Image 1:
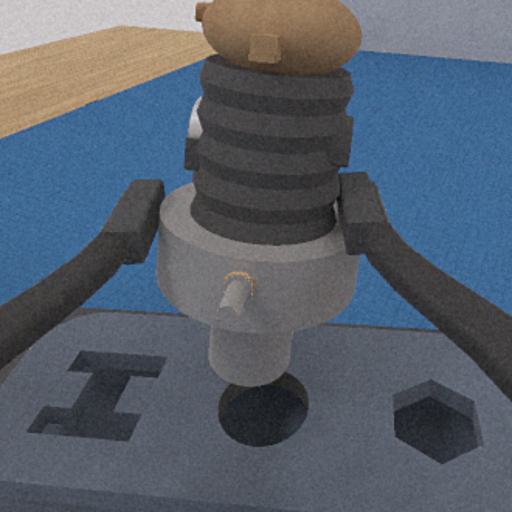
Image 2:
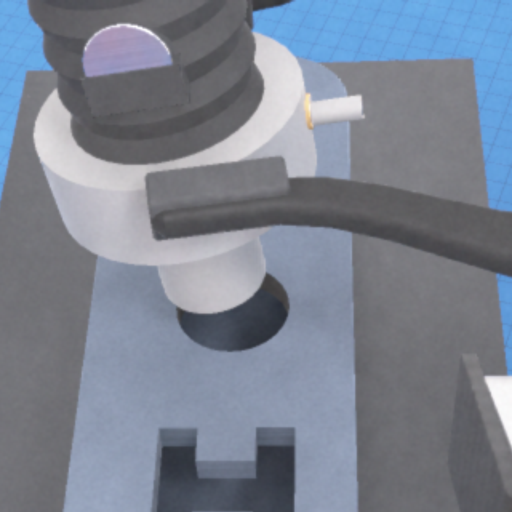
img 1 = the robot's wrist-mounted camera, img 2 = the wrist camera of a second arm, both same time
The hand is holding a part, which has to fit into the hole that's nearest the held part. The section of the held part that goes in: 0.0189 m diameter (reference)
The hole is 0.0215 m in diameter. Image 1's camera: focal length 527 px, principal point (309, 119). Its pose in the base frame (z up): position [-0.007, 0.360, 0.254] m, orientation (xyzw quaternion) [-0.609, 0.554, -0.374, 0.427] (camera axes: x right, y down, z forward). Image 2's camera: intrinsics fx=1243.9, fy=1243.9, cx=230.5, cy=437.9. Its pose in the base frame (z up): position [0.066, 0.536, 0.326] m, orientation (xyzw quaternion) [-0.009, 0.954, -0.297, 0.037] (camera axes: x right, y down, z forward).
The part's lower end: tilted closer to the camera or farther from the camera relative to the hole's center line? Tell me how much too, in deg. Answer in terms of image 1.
Closer, 6°
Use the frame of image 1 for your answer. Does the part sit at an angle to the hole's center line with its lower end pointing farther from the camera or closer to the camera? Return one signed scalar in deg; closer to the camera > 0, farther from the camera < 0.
6
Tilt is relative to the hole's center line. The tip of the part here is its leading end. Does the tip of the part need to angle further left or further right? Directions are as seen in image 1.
Further right
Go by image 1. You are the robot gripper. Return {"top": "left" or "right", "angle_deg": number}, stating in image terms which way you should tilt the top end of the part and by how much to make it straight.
{"top": "left", "angle_deg": 9}
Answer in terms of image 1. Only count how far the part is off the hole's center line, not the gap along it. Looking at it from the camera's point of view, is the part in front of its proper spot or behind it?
behind
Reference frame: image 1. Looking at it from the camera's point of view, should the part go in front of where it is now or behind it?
front
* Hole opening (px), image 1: (263, 404)
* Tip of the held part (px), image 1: (249, 358)
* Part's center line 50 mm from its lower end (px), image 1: (269, 155)
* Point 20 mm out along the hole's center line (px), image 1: (259, 338)
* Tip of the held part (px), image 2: (215, 279)
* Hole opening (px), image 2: (232, 307)
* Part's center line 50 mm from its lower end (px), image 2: (146, 32)
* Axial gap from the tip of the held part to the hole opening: 0.0116 m
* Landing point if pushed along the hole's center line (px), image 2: (220, 320)
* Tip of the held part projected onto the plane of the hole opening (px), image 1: (251, 395)
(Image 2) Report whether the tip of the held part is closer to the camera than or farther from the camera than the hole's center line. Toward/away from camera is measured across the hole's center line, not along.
Closer
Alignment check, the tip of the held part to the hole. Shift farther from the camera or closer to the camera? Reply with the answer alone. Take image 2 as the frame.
Farther
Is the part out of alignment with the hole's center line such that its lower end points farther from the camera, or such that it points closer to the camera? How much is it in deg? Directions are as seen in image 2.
Closer, 8°
